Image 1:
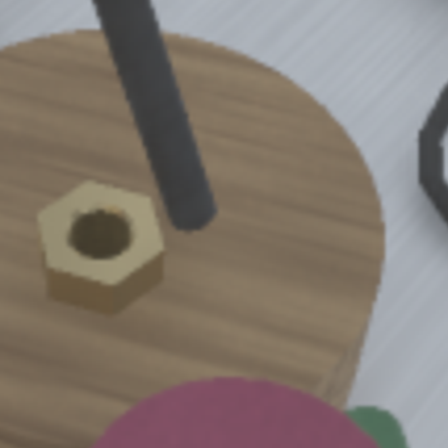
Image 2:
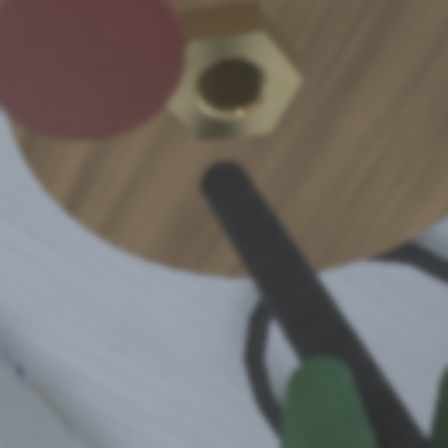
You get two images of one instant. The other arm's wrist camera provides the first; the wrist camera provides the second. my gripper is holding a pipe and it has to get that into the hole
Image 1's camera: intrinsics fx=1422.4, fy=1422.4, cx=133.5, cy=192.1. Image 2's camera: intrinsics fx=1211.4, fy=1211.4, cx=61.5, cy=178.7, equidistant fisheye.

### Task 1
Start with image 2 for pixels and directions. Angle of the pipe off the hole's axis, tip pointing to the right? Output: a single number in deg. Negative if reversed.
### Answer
-11
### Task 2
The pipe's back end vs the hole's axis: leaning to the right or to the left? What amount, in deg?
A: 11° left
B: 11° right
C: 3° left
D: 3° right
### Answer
B
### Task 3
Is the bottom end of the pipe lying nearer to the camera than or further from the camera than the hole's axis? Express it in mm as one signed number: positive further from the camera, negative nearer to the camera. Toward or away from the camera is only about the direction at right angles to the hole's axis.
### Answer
13
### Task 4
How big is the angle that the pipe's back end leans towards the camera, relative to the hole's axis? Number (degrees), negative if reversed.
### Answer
14
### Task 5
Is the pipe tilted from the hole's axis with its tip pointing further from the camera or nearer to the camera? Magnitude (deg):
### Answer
14° further
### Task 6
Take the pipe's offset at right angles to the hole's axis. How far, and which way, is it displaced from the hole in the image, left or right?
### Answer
4 mm left
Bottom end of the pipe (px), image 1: x=192, y=213
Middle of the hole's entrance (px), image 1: x=100, y=231
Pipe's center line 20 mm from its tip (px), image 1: x=159, y=112
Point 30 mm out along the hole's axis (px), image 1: x=101, y=90
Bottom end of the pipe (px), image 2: x=224, y=183
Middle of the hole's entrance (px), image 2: x=231, y=88
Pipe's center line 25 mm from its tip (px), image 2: x=276, y=264
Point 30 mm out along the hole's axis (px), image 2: x=263, y=236
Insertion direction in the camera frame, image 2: [-0.02, -0.64, 0.77]
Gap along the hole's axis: 4 mm
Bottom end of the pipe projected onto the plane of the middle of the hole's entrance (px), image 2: x=220, y=164
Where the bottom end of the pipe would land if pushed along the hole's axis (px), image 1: x=191, y=231
